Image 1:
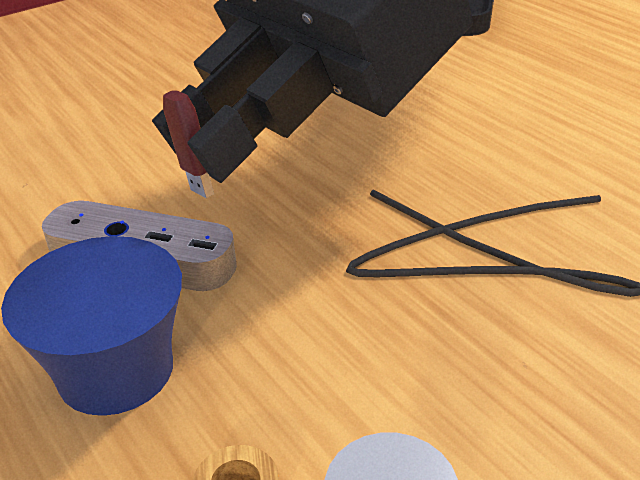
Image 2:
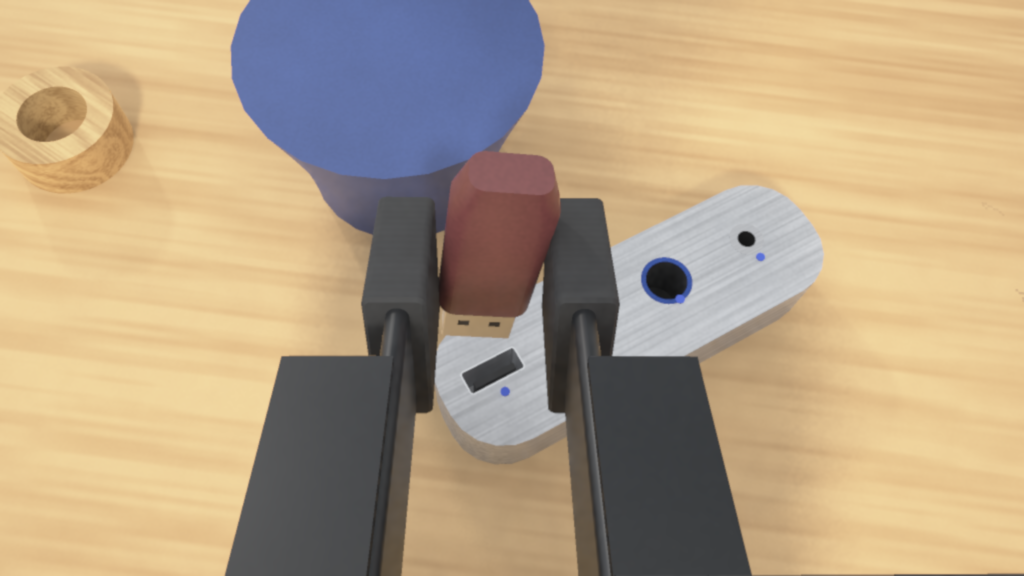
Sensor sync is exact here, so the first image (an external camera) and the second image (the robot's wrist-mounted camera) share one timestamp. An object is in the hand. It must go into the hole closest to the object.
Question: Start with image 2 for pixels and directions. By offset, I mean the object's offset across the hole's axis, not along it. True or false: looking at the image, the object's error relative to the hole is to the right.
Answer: False
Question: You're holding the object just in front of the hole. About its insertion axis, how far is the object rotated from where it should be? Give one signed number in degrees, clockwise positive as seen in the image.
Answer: +29°
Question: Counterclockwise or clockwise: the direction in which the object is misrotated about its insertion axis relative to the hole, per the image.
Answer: clockwise
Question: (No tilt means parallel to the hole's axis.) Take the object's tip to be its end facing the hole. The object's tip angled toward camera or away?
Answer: toward
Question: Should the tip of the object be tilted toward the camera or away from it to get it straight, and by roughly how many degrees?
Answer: Away from the camera, 4°
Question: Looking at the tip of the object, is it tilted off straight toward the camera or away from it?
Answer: Toward
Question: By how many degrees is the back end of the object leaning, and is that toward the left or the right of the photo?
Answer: 6°, toward the right.
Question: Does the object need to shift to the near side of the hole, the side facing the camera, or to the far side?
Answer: far
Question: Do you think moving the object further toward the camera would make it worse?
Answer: Yes
